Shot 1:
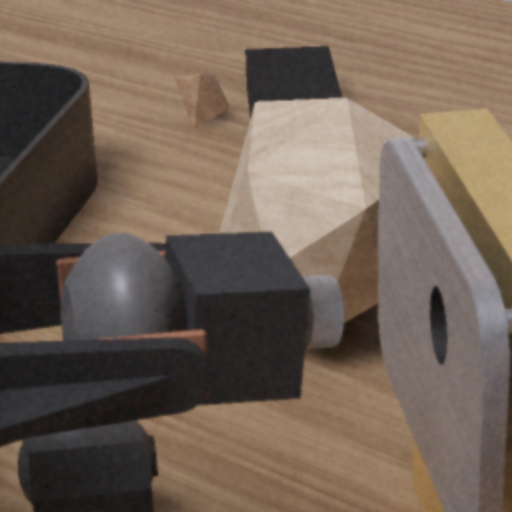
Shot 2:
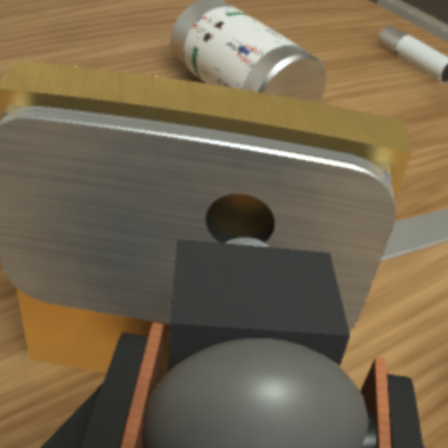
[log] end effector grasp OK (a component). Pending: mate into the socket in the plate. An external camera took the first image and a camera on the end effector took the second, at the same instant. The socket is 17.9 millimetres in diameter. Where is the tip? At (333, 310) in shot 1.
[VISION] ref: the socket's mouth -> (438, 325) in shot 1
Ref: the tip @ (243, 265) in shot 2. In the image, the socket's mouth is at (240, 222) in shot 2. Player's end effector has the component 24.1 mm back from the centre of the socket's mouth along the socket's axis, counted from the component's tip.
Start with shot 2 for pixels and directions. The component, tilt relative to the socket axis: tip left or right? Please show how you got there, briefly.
Tip at (243, 265)
30 mm back along its center line: (250, 364)
If it were straight, that would be at (228, 372)
The difference has a component of 20.5 px right
At about 5.43 px/mm, that's 20.5 / 5.43 = 3.8 mm
Its back end leans asin(3.8 / 30) = 7° that way, so its tip points left
Final answer: Left
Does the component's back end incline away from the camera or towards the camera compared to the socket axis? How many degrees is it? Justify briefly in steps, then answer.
Tip at (243, 265)
30 mm back along its center line: (250, 364)
If it were straight, that would be at (228, 372)
The difference has a component of 9.8 px towards the camera
At about 3.41 px/mm, that's 9.8 / 3.41 = 2.9 mm
Its back end leans asin(2.9 / 30) = 6° that way, so its tip points away from the camera
Final answer: 6° towards
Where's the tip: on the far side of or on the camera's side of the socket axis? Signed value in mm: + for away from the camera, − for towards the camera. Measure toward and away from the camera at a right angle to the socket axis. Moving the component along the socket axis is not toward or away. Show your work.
Shot 2: tip at (243, 265), socket at (240, 222)
Shot 1: tip at (333, 310), socket at (438, 325)
Let g be the gap along the axis, d the offset away from shot 2's camera, and s the offset to the right in shot 2
s ≈ 2.5 mm
In shot 2 it looks 9.2 mm out along the axis: 0.61 g + 0.79 d - 0.01 s = 9.2
In shot 1 it looks 22.4 mm out along the axis: 0.98 g + 0.1 d - 0.19 s = 22.4
Solving: g = 24.0 mm, d = -6.9 mm
Final answer: -6.9
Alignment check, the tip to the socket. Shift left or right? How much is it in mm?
2.5 mm left
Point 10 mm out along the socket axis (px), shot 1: (394, 329)
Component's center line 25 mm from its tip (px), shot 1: (221, 317)
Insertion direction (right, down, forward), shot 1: [0.99, -0.09, 0.10]
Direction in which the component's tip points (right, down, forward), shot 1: [0.96, -0.07, 0.26]
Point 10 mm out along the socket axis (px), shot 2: (235, 247)
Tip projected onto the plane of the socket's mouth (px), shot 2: (253, 201)
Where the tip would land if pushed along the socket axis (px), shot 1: (441, 301)
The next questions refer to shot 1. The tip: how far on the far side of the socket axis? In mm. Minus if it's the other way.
-5.4
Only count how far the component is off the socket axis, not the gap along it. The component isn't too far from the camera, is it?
No, it isn't.
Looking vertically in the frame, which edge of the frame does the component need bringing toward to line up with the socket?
The bottom edge
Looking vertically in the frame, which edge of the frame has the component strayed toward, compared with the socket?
The top edge
